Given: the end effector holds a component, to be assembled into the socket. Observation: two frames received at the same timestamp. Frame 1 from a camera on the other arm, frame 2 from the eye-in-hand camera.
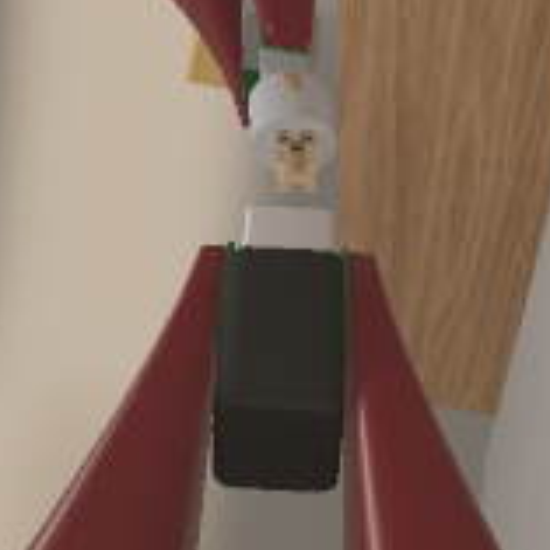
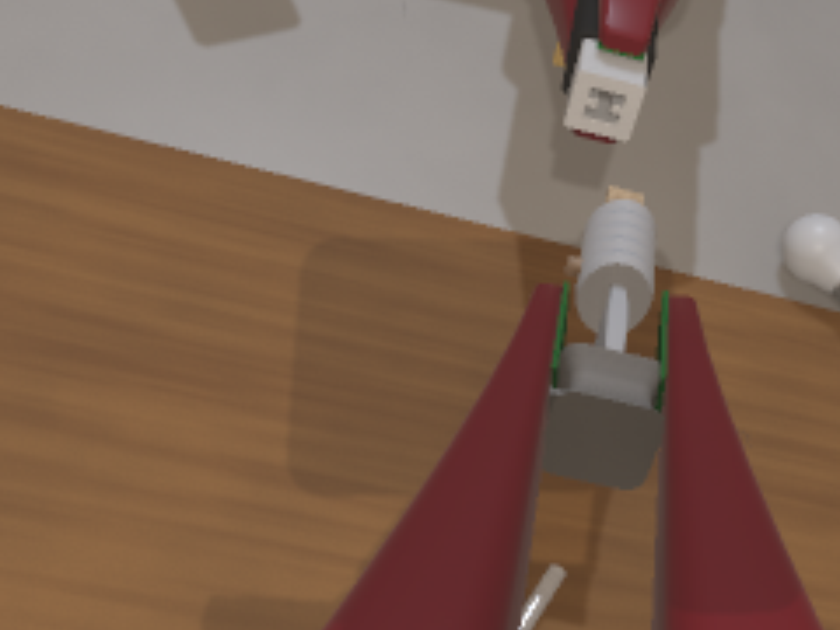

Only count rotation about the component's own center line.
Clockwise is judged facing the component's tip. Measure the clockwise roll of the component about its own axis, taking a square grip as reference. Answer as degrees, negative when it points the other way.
-10.9
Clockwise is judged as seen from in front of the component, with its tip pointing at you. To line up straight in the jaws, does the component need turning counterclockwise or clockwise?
Clockwise
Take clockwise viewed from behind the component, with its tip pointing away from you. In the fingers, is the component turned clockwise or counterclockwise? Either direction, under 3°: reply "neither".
Clockwise
